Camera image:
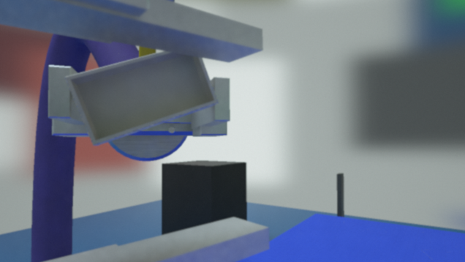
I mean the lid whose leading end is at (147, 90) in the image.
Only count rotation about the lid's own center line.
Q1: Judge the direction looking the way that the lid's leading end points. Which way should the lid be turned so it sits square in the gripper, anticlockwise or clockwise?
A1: anticlockwise
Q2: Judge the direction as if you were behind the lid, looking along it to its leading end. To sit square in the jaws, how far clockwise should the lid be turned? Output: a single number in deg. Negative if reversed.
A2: -21
